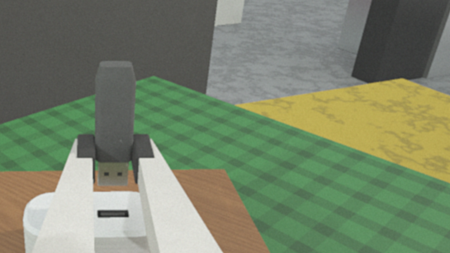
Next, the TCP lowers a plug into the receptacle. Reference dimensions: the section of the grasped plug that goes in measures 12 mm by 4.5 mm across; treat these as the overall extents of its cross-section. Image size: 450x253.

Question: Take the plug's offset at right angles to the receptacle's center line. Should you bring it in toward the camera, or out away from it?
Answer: In toward the camera

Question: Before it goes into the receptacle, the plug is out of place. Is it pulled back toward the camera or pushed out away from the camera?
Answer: Pushed out

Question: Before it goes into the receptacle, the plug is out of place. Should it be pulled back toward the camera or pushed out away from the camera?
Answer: Pulled back
